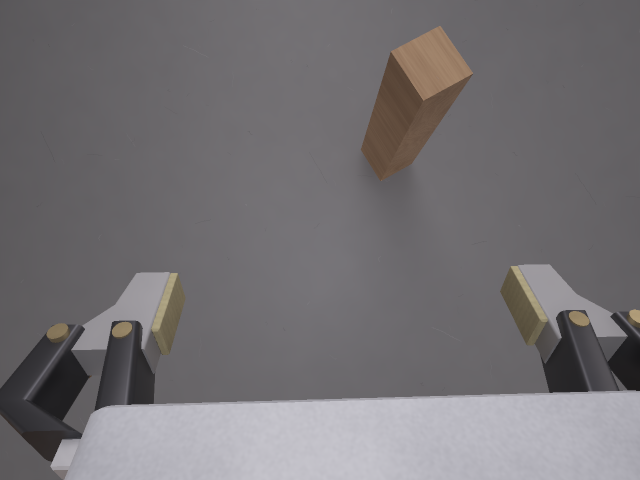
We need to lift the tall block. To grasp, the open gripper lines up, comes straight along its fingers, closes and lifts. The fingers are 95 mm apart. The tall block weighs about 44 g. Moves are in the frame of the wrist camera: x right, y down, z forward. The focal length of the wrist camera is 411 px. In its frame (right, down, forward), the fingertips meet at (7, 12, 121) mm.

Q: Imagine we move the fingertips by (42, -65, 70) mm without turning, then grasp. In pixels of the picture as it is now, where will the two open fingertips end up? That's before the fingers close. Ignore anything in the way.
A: (323, 128) and (526, 125)

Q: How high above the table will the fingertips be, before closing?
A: 91 mm

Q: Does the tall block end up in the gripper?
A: No

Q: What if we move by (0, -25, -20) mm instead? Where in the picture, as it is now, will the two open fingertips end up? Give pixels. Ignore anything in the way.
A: (155, 191) and (539, 185)

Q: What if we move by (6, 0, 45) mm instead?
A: (235, 272) and (470, 267)

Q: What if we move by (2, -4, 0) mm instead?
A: (187, 270) and (509, 263)

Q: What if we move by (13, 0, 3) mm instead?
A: (228, 284) and (541, 277)

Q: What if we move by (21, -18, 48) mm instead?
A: (274, 228) and (504, 223)

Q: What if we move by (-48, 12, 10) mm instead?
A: (40, 318) and (340, 311)

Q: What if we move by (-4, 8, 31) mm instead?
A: (201, 298) and (457, 293)

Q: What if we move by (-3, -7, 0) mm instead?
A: (170, 261) and (493, 254)
